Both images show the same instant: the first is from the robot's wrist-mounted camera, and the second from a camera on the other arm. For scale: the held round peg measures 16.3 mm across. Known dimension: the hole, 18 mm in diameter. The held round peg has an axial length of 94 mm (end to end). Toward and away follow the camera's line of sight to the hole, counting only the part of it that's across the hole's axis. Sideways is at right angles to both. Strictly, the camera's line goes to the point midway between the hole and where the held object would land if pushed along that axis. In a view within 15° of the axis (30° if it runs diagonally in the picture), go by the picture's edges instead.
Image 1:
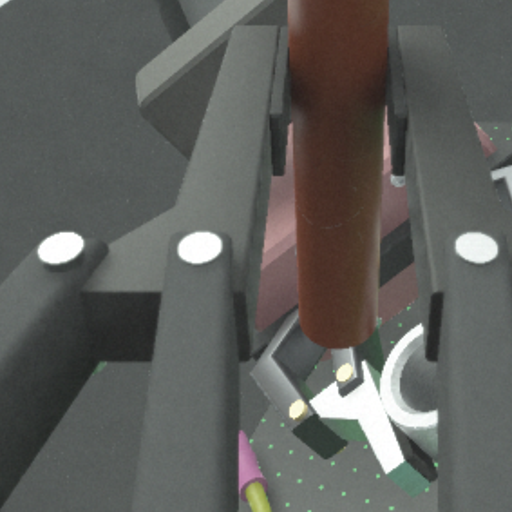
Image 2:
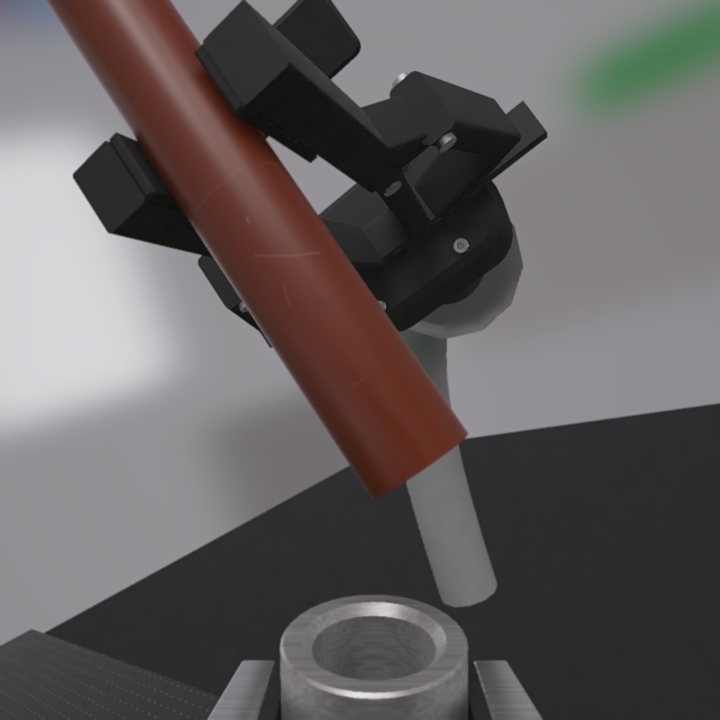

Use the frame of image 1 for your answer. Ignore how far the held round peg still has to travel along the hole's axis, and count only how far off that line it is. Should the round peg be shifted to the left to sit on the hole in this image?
No
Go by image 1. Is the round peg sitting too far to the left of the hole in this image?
Yes
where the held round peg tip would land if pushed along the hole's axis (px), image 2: (420, 641)
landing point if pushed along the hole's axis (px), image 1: (404, 382)
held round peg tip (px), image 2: (419, 465)
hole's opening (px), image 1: (430, 369)
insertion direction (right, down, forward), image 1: [0.57, 0.70, 0.43]
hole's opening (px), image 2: (373, 636)
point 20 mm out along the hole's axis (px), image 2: (372, 501)
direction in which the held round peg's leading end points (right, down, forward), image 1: [0.00, 0.85, 0.52]
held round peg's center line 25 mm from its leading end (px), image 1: (338, 226)
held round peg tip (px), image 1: (338, 317)
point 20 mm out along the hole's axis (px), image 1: (380, 317)
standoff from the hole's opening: 25.6 mm
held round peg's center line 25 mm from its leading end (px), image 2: (322, 319)
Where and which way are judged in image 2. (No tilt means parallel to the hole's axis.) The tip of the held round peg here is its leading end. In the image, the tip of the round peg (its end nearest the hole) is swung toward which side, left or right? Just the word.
right
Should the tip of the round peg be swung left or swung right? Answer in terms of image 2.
It should be swung left.
